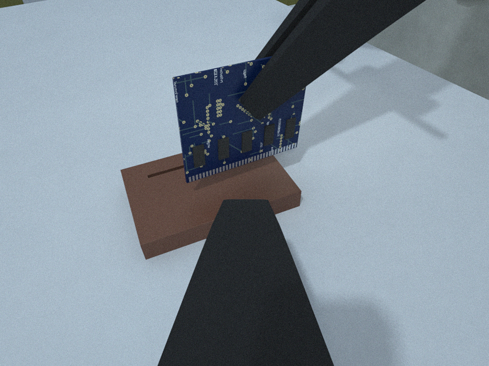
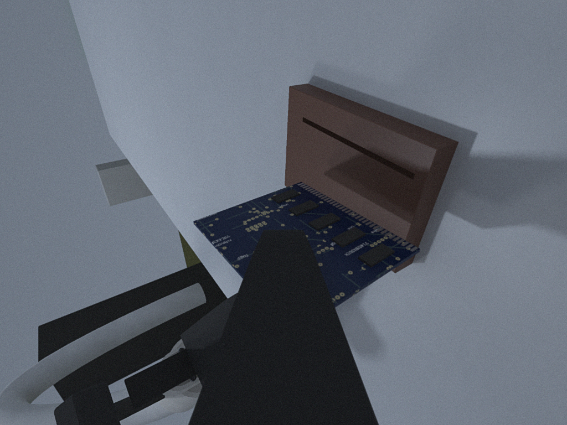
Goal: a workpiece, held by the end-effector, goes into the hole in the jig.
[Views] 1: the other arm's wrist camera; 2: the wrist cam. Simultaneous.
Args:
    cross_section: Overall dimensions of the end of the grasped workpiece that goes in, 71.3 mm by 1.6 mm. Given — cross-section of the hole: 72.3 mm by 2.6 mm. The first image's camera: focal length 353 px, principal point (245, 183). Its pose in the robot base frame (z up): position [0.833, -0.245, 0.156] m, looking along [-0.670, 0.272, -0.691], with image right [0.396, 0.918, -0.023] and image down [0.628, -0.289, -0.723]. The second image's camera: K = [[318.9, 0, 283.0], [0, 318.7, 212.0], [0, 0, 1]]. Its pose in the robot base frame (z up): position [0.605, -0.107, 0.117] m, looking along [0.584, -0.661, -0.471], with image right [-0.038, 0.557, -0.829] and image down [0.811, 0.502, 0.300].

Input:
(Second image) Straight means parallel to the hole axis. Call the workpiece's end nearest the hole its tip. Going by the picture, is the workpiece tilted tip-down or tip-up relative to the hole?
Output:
tip-up
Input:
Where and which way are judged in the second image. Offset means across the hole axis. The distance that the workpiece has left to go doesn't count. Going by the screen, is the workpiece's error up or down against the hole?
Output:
The error is down on the screen.
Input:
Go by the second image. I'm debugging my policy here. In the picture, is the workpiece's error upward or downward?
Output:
Downward
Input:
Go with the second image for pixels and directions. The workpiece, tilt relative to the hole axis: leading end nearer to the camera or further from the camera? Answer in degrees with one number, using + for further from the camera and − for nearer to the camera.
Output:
1
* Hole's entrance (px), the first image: (204, 160)
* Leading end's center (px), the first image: (244, 163)
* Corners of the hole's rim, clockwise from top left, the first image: (148, 175), (255, 144), (257, 146), (149, 177)
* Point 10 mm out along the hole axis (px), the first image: (203, 147)
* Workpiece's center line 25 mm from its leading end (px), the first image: (245, 127)
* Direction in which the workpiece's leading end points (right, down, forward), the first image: [-0.02, 0.73, 0.69]
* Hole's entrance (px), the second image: (349, 143)
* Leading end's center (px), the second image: (350, 210)
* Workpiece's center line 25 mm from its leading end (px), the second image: (308, 230)
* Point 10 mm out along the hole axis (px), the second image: (332, 147)
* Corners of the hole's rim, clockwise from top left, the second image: (303, 117), (413, 173), (412, 179), (303, 121)
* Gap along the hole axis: 1.00 cm
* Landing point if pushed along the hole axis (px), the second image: (366, 204)
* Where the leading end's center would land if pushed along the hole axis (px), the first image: (245, 176)
